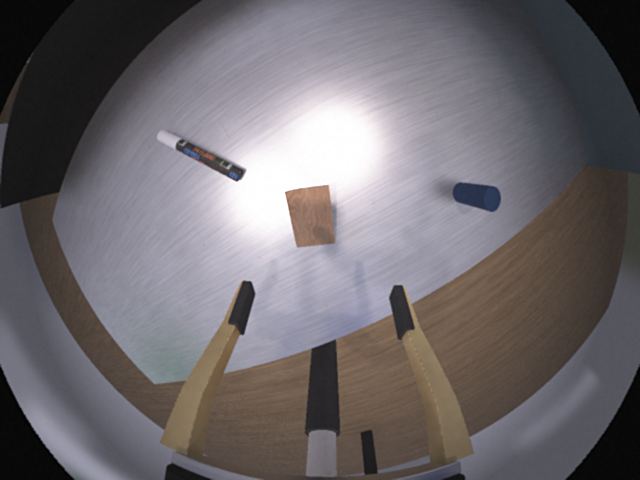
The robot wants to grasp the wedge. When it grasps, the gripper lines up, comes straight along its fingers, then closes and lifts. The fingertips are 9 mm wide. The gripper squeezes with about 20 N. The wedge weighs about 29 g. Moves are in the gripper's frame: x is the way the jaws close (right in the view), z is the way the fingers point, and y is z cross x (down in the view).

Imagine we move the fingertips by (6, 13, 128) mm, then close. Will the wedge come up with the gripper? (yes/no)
no
